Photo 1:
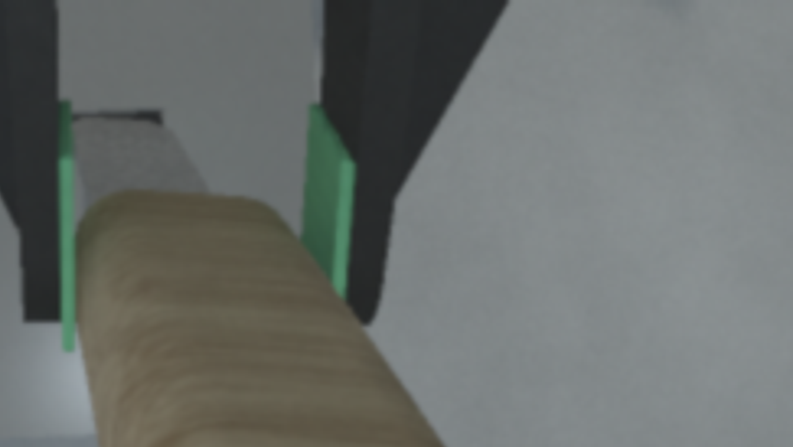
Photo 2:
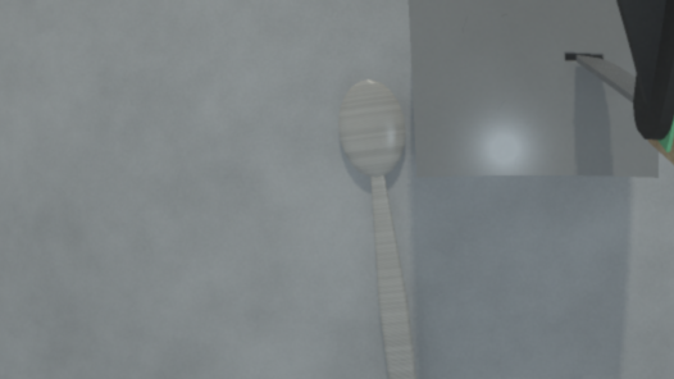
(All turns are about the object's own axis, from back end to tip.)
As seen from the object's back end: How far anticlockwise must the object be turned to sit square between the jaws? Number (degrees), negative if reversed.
4
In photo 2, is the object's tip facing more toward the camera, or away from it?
Away
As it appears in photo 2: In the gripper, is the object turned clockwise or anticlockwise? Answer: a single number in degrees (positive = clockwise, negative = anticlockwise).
4
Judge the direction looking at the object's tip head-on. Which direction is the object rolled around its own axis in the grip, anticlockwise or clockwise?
Anticlockwise
